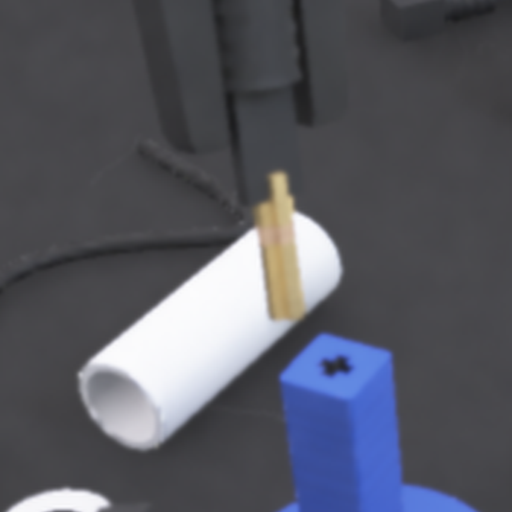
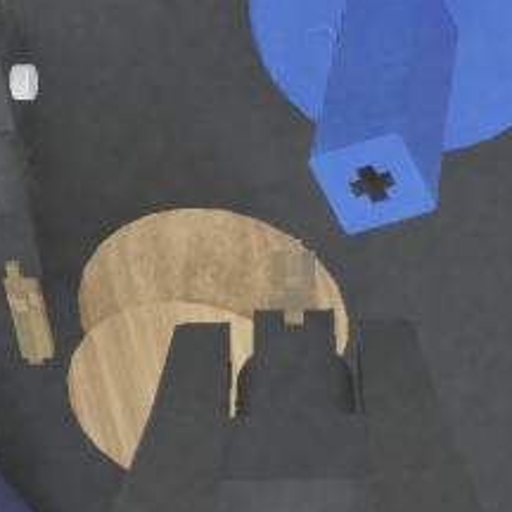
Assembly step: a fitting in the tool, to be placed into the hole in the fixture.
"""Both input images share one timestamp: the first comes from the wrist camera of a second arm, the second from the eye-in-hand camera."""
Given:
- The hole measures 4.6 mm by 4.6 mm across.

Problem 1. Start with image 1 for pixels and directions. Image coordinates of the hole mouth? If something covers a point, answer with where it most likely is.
[335, 366]
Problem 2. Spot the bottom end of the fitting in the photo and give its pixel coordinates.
[287, 316]
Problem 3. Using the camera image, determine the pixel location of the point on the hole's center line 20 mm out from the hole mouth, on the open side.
[320, 228]
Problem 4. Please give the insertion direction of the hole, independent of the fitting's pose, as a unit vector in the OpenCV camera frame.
[0.02, 0.79, 0.61]
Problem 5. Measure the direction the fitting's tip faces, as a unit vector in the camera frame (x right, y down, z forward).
[0.07, 0.93, 0.37]
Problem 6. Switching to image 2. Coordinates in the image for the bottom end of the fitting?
[293, 258]
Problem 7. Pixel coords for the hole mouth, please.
[372, 184]
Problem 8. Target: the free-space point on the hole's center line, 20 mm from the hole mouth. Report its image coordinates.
[350, 308]
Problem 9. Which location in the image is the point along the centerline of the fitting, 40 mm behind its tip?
[295, 459]
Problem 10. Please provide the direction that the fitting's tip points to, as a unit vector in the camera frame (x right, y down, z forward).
[-0.03, -0.38, 0.93]
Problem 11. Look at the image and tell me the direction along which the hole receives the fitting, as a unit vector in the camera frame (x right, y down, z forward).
[0.12, -0.59, 0.80]
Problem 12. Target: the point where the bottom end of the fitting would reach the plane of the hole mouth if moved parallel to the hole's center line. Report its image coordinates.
[308, 190]
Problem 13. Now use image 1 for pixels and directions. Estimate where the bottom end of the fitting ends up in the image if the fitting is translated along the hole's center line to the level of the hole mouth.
[297, 393]
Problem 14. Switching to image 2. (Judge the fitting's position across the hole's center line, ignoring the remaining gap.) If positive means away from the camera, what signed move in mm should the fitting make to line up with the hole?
-2 mm
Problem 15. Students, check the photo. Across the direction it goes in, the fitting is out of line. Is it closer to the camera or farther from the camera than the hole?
Farther
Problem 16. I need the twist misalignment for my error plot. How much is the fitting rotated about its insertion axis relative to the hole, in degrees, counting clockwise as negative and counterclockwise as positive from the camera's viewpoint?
-23°
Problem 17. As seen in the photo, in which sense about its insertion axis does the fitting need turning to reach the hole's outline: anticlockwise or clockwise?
anticlockwise
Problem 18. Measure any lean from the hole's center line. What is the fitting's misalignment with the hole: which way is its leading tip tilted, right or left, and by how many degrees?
Left, 6 degrees
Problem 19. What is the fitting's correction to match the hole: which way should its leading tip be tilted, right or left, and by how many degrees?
Right, 6 degrees
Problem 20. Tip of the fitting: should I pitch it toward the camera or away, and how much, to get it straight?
Toward, 15°
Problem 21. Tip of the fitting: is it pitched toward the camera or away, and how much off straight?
Away, 15°
